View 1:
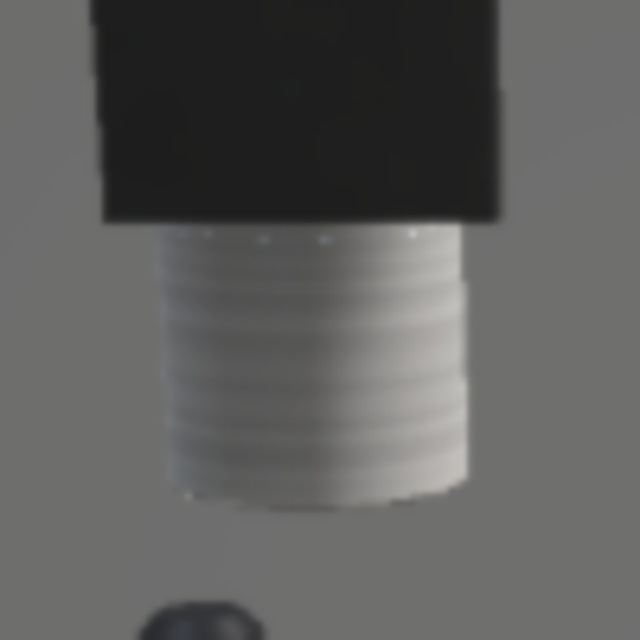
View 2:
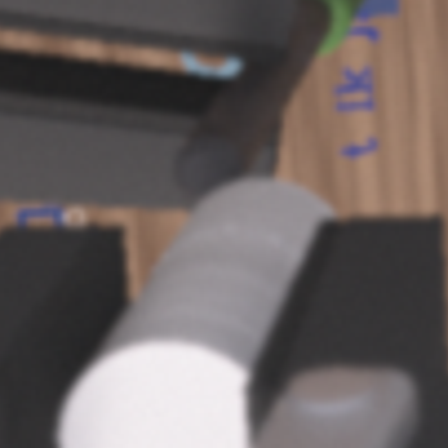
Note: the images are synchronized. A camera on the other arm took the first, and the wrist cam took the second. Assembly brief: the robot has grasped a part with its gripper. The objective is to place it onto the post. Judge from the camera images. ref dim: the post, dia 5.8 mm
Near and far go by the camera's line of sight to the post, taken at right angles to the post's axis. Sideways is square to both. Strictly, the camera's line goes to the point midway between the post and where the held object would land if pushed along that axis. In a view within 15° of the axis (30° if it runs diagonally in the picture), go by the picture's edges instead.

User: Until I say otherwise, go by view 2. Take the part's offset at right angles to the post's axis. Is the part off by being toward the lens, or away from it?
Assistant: Away from the lens, 2.4 mm.

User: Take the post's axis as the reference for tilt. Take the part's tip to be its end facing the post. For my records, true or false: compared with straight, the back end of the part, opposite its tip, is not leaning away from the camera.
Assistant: False

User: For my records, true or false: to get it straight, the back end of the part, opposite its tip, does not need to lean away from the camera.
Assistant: True

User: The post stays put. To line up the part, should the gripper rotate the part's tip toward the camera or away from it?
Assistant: Rotate the tip 2° away from the camera.

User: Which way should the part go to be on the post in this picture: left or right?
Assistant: left

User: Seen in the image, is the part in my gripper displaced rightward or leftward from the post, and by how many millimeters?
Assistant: Rightward, 7.5 mm
